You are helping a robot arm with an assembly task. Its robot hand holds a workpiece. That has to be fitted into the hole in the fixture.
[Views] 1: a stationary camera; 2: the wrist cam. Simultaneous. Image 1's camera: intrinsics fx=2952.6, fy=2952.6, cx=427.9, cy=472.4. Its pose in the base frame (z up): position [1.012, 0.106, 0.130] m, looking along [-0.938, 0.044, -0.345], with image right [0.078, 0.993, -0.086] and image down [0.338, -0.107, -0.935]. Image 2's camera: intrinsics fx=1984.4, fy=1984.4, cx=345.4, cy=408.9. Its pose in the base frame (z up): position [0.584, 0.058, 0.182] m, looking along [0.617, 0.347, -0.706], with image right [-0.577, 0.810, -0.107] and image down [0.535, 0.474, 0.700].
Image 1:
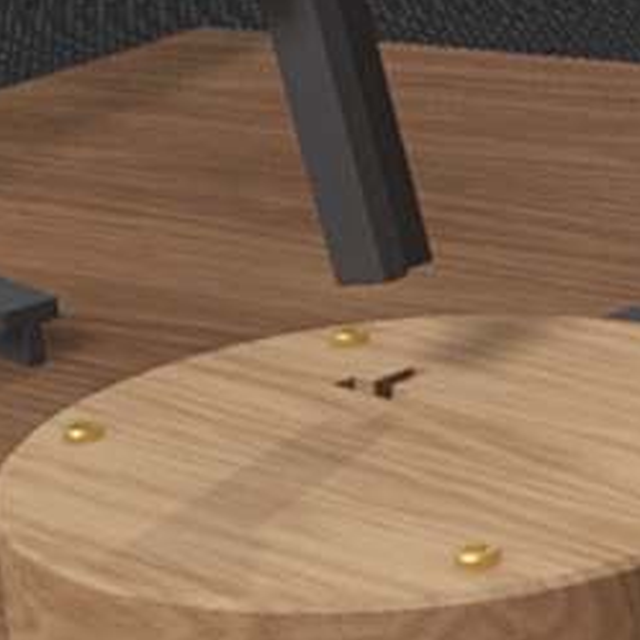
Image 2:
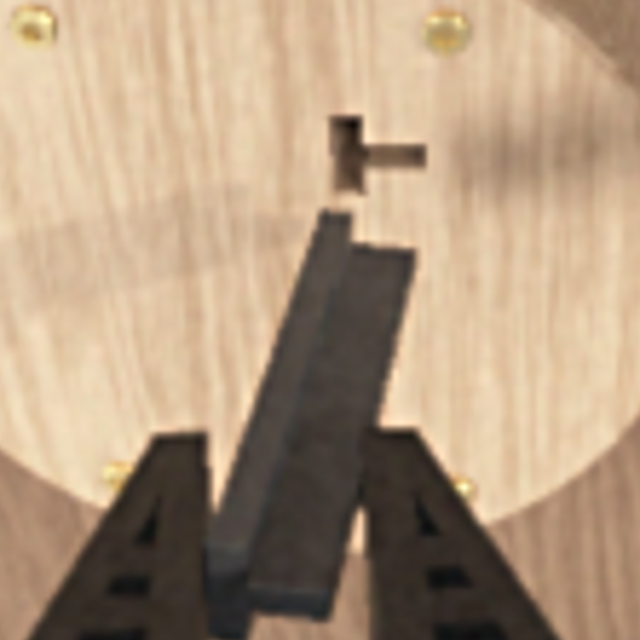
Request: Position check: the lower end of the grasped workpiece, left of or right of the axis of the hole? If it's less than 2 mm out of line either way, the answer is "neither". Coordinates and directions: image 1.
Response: neither
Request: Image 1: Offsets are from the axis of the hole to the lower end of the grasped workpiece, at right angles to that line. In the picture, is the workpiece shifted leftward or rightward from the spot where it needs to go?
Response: It's shifted rightward.
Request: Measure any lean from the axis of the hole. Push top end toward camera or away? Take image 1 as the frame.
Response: toward
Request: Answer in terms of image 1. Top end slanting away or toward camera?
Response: away
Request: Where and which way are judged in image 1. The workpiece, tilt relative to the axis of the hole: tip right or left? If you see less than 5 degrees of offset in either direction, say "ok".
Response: right
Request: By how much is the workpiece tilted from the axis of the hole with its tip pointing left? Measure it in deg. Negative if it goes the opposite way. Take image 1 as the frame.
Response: -9
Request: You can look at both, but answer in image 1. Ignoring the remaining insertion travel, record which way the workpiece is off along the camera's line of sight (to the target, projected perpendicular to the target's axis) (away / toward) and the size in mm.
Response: Toward, 1 mm
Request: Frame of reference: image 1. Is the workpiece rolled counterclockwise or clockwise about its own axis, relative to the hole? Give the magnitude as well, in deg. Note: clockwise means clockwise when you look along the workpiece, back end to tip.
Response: 3 degrees clockwise
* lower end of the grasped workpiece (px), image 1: (394, 273)
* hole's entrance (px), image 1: (391, 380)
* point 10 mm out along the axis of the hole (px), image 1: (383, 296)
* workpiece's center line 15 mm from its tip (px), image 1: (360, 144)
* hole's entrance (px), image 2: (378, 156)
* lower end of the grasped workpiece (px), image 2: (368, 255)
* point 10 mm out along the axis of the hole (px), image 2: (368, 219)
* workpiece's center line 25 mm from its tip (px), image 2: (328, 392)
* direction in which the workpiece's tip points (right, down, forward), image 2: [0.15, -0.53, 0.83]
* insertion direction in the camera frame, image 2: [0.11, -0.70, 0.71]
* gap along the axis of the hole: 13 mm
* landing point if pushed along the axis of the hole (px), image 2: (381, 172)
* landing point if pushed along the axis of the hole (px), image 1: (404, 382)
